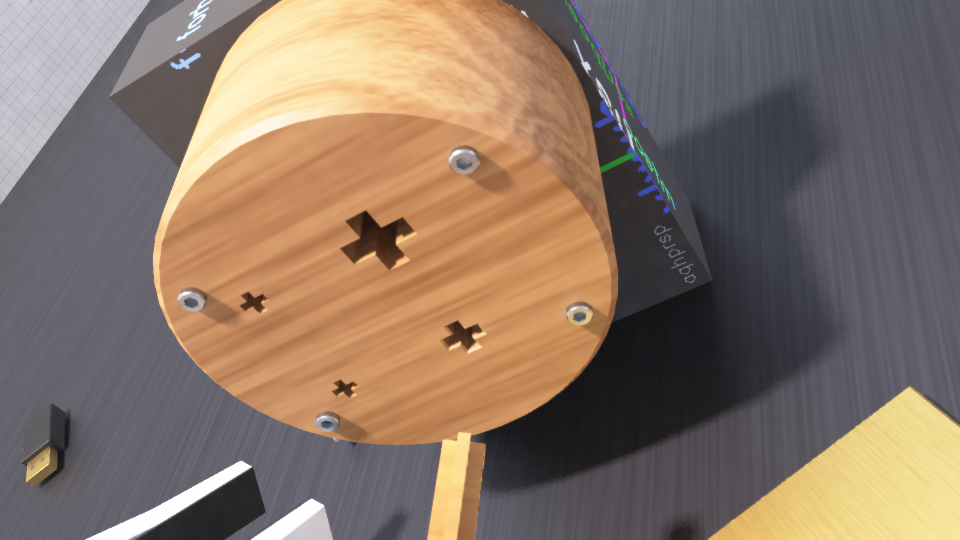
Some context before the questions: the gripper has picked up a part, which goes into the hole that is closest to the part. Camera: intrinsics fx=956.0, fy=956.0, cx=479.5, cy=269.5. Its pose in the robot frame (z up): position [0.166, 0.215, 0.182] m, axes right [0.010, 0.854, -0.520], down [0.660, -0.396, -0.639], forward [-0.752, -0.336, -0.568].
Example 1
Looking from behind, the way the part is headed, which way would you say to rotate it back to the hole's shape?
Counterclockwise.
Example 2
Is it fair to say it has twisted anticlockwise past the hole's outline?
No
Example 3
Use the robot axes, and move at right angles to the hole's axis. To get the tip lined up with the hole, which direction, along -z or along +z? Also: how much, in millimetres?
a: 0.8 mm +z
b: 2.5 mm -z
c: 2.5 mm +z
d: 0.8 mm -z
a
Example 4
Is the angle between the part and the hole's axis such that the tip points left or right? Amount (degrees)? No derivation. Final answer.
7° right
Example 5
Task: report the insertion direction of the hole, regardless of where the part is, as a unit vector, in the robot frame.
[-1.00, 0.00, 0.00]
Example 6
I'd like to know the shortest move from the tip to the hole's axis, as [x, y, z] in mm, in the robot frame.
[0.0, 0.0, 0.8]
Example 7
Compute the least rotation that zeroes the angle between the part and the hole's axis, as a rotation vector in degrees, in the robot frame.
[0, 0, 8]
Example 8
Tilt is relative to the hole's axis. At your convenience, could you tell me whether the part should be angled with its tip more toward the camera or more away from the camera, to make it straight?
Away
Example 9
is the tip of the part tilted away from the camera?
no
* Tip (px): (464, 443)
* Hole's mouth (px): (463, 337)
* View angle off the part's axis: 56°
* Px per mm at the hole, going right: 4.8
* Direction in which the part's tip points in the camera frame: [0.10, -0.70, 0.70]
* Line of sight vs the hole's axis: 45°
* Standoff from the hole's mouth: 27.1 mm
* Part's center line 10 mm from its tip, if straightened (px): (464, 487)
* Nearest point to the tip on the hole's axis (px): (462, 441)
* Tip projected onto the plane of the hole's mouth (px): (464, 339)
